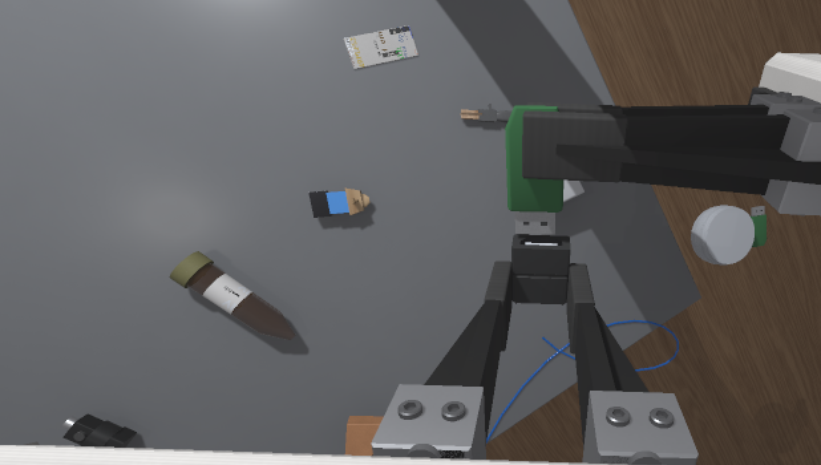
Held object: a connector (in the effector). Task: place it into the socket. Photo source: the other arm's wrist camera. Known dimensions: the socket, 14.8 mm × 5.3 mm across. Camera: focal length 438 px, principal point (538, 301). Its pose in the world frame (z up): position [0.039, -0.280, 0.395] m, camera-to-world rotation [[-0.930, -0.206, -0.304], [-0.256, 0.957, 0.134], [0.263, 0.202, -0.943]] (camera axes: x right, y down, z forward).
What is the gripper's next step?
Shift the connector 2 mm right and 4 mm closer to the camera. Then guide it straight in.

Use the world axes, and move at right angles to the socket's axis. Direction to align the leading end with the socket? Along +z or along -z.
+z

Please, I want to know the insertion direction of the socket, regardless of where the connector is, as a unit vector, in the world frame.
[-0.32, 0.87, -0.37]

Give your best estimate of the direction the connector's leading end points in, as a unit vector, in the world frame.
[-0.33, 0.88, -0.35]

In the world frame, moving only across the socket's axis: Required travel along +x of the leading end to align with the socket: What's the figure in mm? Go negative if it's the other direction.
-1
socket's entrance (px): (541, 241)
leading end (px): (535, 232)
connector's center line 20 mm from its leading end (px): (535, 176)
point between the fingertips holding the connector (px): (524, 139)
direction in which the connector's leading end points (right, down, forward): [0.00, 0.84, 0.54]
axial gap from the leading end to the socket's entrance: 2 mm
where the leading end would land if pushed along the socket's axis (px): (535, 236)
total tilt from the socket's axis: 1.7°
